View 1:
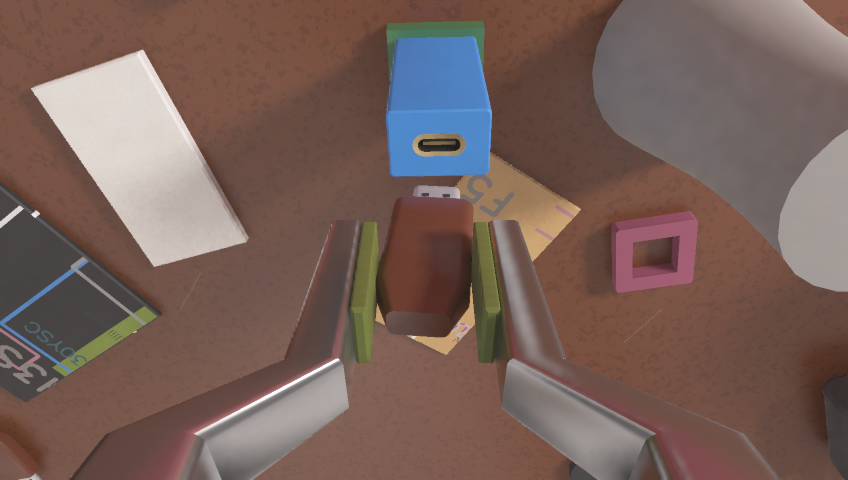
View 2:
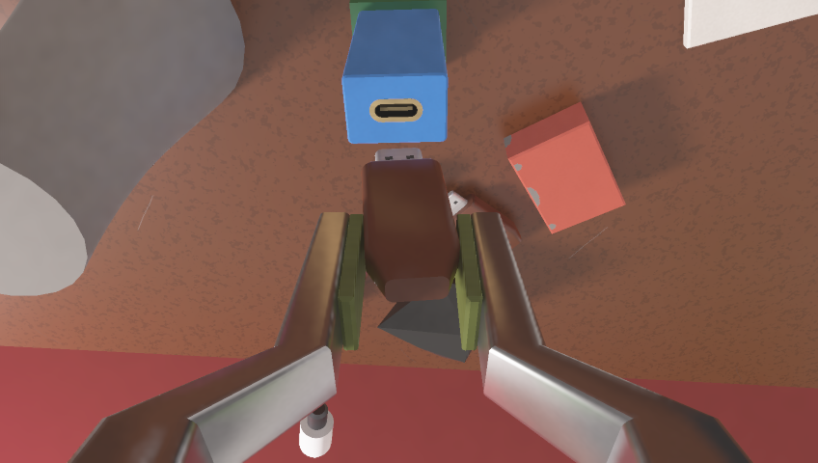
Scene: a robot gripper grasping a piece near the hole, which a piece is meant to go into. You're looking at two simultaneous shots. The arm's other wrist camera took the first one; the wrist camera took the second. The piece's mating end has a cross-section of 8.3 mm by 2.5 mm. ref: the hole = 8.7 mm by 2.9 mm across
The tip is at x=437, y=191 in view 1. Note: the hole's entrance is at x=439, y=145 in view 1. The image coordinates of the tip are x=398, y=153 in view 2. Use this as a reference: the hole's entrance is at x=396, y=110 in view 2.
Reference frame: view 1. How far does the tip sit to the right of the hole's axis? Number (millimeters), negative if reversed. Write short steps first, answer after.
Tip at x=437, y=191, hole at x=439, y=145
Gap along the axis ≈ 17.4 mm
Pushed straight in, it lands at x=435, y=144
Its miss has a component of 3.6 px to the left
Scale that way ≈ 4.91 px/mm
Offset = 3.6 / 4.91 = 0.7 mm
Answer: -0.7
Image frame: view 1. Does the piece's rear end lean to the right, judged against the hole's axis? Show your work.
Tip at x=437, y=191
30 mm back along its center line: x=420, y=305
If it were straight, that would be at x=440, y=311
The difference has a component of 19.7 px to the left
At about 7.34 px/mm, that's 19.7 / 7.34 = 2.7 mm
Its rear end leans asin(2.7 / 30) = 5° that way, so its tip points to the right
Answer: No
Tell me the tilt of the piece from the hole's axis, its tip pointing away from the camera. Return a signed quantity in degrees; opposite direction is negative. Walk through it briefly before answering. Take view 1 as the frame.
If it were straight, the piece would be seen about 33° from end-on
It's seen about 31° from end-on
Its rear end leans 33 - 31 = 2° nearer to the camera, so its tip points further from the camera
Answer: 2
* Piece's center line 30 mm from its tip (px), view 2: x=414, y=270
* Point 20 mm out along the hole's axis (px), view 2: x=393, y=160
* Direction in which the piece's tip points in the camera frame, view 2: [-0.09, -0.63, 0.77]
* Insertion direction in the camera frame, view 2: [0.00, -0.61, 0.79]
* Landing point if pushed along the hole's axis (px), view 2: x=399, y=110
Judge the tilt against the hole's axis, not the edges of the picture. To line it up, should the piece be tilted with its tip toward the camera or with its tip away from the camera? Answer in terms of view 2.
Tilt it 2° with its tip away from the camera.
